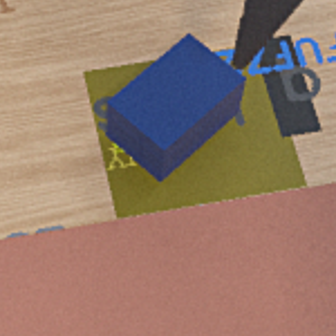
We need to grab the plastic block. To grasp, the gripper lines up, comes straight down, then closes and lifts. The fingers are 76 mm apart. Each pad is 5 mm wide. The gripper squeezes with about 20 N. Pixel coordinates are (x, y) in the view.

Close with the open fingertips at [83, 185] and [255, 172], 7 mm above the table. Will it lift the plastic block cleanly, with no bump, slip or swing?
No
